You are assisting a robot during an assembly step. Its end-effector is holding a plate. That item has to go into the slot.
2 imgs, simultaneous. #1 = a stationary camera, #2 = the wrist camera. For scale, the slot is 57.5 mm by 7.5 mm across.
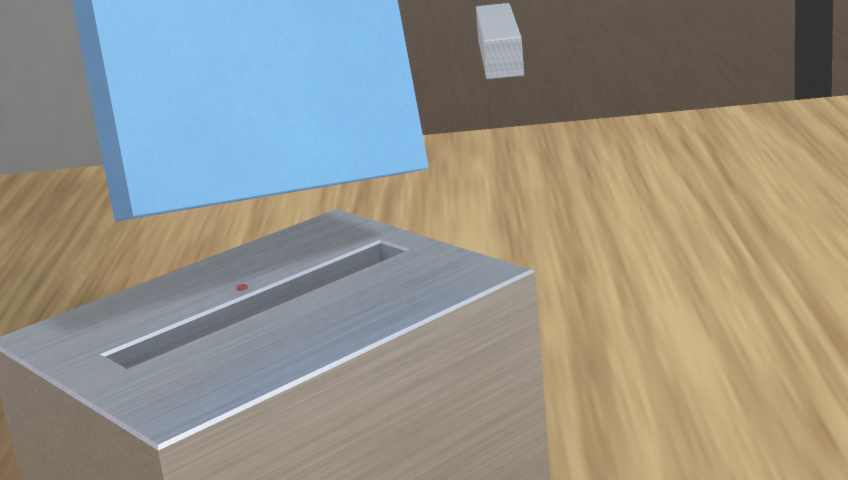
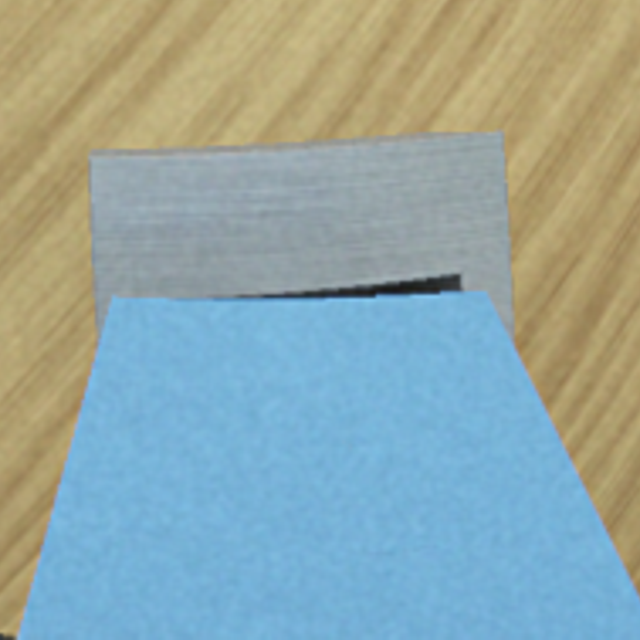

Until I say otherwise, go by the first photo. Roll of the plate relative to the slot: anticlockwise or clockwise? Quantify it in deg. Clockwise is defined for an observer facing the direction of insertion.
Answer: 1° clockwise
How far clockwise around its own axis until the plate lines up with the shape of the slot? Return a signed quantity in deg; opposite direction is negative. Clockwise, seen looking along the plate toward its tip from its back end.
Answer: -1
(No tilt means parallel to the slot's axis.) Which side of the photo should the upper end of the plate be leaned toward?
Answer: The right.
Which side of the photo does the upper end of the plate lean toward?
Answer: The left.
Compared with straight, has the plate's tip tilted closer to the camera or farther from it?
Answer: Closer to the camera.
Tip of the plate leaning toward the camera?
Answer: Yes
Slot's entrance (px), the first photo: [265, 298]
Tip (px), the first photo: [282, 193]
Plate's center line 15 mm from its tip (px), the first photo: [265, 103]
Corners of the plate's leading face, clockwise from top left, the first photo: [114, 221], [133, 217], [428, 168], [405, 173]
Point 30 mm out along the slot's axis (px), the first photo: [239, 128]
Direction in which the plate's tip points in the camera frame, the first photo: [0.18, 0.98, 0.03]
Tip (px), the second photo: [300, 317]
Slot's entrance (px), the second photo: [304, 313]
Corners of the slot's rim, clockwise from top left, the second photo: [134, 303], [461, 274], [463, 314], [136, 345]
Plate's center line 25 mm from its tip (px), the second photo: [310, 408]
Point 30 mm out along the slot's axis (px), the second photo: [347, 351]
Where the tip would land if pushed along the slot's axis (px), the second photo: [279, 297]
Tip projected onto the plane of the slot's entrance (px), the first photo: [297, 294]
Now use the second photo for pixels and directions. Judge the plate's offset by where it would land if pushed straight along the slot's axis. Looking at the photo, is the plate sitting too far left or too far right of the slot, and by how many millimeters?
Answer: Too far left, 4.4 mm
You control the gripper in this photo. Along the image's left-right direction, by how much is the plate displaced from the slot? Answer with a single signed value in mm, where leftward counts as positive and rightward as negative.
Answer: +4.4 mm
